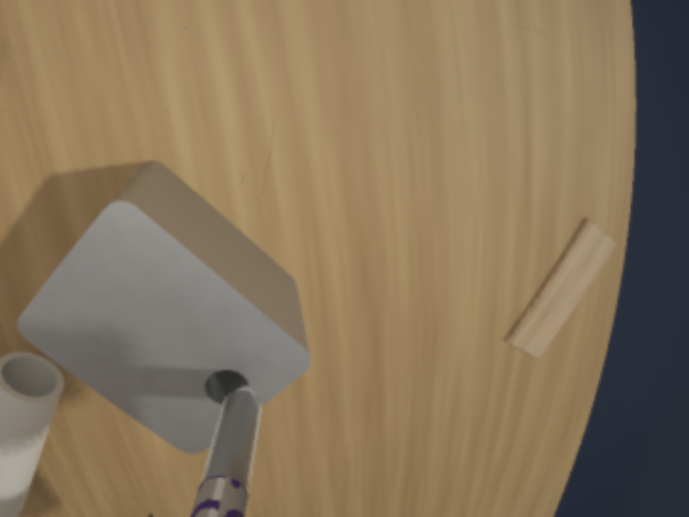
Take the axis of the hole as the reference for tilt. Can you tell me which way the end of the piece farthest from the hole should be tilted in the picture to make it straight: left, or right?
Right
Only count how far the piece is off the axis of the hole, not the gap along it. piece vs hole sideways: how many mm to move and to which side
4.8 mm, left
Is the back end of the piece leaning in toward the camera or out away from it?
toward
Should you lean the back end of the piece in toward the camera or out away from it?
away
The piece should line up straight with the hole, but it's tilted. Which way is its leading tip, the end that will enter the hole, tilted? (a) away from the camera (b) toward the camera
a
